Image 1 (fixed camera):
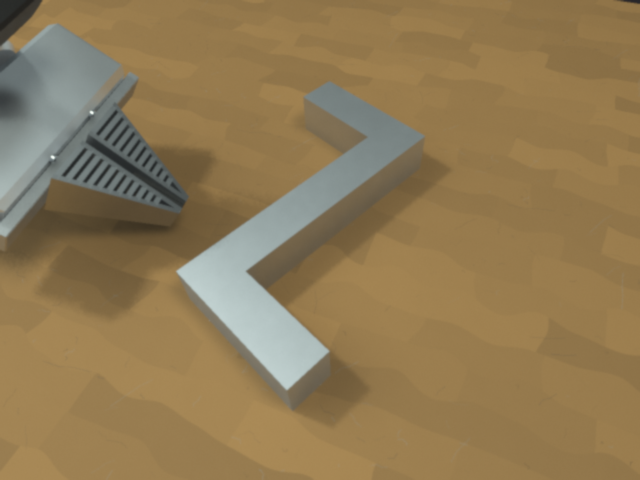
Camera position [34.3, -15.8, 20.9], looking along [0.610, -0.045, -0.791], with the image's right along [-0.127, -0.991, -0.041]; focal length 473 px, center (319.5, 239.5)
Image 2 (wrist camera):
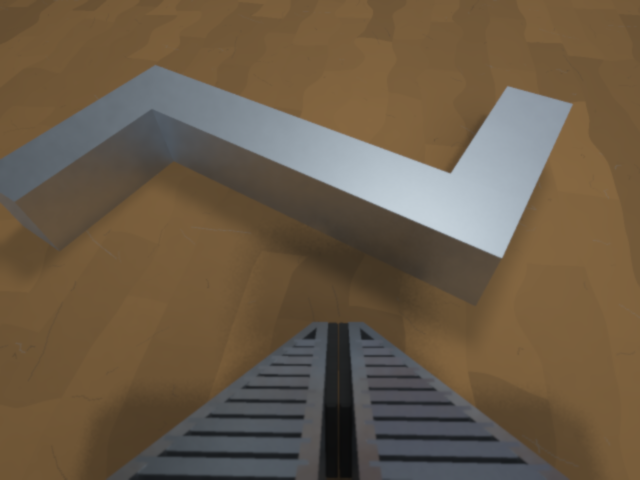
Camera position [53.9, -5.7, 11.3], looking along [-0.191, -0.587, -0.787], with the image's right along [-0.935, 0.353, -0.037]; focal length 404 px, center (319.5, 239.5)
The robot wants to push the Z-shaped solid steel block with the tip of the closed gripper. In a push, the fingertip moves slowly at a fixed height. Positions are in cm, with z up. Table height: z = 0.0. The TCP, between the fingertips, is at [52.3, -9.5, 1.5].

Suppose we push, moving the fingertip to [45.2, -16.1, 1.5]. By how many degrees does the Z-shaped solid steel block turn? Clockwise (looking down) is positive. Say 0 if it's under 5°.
-31

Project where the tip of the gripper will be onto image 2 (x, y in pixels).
[445, 132]
